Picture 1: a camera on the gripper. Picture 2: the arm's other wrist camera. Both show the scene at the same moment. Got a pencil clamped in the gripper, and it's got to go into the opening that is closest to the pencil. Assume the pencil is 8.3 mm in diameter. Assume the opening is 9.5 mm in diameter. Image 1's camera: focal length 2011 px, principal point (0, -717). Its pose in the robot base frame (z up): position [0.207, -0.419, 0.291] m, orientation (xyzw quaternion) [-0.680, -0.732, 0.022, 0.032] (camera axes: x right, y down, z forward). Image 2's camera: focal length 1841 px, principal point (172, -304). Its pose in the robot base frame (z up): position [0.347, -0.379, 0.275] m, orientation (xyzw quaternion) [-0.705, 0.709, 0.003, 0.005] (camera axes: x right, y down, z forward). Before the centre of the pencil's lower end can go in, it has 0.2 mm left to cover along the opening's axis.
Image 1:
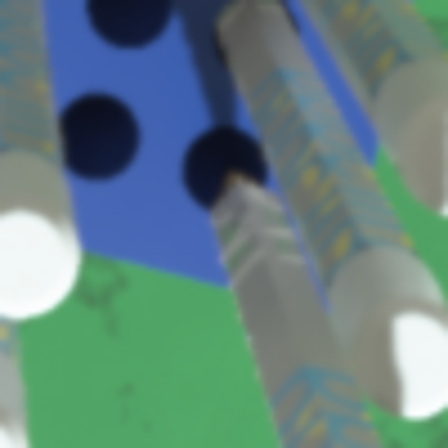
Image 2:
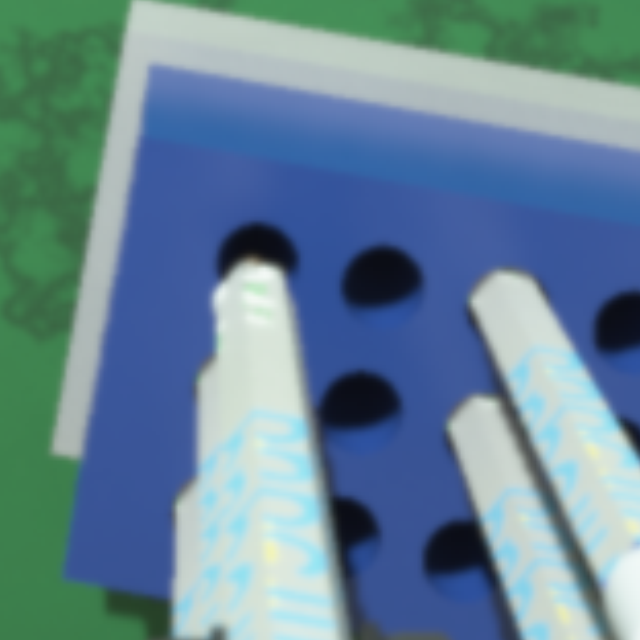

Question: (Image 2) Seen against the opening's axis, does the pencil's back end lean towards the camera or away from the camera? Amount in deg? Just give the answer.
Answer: 0°
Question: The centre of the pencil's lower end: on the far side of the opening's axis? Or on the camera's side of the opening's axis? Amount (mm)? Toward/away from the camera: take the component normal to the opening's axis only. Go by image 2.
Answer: camera's side, 0.4 mm
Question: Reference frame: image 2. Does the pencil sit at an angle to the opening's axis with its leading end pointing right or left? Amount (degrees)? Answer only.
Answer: 0°
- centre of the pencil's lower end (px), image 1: (232, 174)
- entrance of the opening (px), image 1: (224, 170)
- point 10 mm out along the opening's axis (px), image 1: (237, 205)
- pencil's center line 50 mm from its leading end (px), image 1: (311, 396)
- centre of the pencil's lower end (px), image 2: (250, 261)
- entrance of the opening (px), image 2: (257, 264)
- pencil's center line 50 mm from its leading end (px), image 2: (269, 441)
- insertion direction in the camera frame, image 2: [0.01, 0.00, 1.00]
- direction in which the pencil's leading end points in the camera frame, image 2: [0.01, 0.00, 1.00]
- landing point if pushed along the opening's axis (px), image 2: (250, 261)
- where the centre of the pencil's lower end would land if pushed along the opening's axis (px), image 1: (231, 174)
